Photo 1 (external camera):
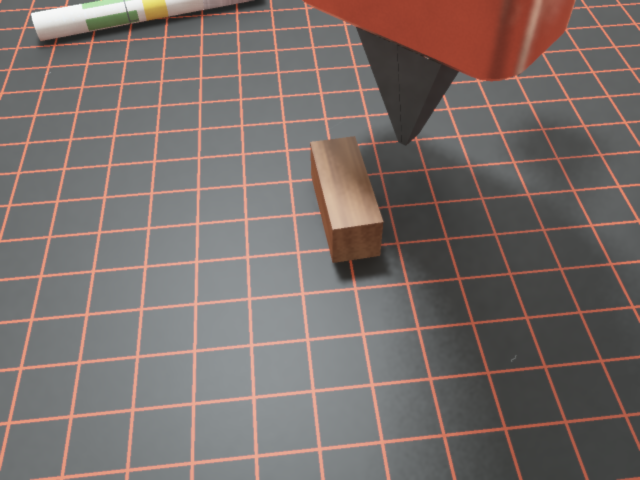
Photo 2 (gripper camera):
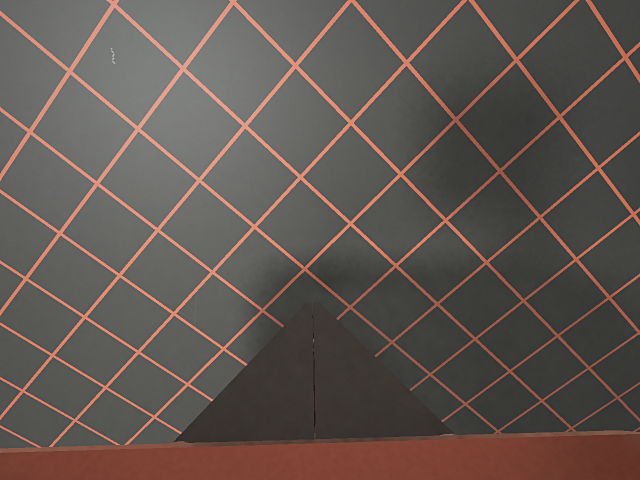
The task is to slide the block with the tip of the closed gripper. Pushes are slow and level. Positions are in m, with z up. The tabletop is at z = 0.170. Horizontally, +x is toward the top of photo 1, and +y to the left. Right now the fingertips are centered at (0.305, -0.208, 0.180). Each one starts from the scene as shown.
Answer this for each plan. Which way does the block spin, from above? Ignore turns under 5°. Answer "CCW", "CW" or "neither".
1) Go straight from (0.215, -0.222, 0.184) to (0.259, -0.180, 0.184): CW
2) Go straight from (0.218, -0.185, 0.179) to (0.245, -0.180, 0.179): neither
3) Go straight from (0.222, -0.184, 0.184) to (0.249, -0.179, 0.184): neither
